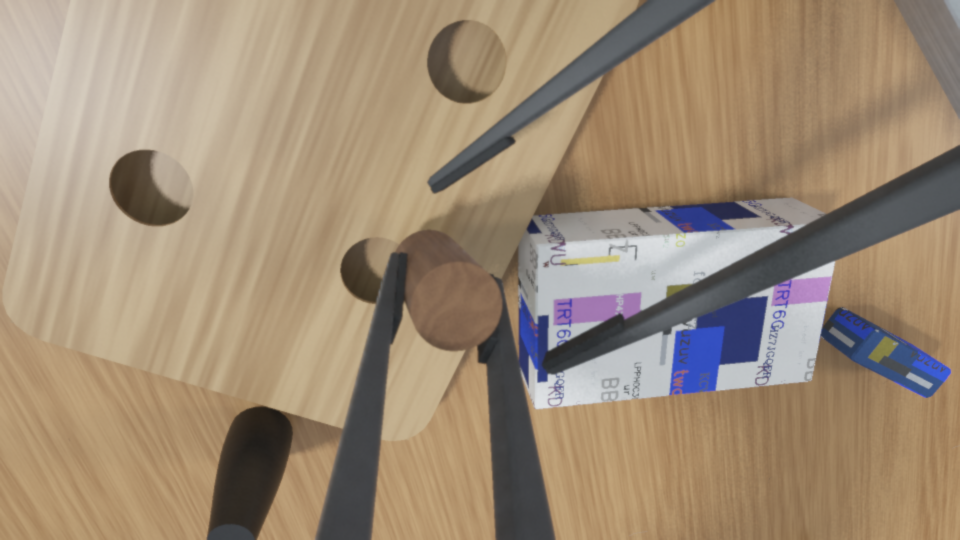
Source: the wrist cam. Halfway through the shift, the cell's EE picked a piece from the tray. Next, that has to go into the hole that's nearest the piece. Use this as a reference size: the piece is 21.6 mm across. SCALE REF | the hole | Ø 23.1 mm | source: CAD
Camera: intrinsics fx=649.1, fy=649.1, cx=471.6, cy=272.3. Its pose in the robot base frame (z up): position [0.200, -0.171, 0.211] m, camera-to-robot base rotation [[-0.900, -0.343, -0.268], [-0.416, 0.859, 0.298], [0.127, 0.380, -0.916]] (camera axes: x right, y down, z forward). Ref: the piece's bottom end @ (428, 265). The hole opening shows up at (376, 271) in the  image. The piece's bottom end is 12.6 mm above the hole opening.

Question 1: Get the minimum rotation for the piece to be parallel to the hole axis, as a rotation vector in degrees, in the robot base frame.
[-10, 0, 0]
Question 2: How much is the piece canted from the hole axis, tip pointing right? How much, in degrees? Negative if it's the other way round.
-4.9
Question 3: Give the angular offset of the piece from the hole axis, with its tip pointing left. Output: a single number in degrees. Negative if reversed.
4.9
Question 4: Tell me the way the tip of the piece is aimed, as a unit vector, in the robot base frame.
[0.01, 0.18, -0.98]
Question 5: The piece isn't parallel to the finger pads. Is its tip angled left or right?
left
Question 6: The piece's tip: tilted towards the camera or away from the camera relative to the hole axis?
away
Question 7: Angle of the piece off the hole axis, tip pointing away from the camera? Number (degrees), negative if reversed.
9.2
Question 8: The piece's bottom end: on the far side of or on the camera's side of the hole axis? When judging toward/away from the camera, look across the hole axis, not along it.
camera's side
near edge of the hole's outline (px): (373, 237)
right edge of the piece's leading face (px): (463, 261)
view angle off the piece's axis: 14.6 degrees
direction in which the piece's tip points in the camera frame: [-0.21, -0.22, 0.95]
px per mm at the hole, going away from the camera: 2.9
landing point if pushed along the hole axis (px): (425, 250)
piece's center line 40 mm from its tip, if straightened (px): (438, 325)
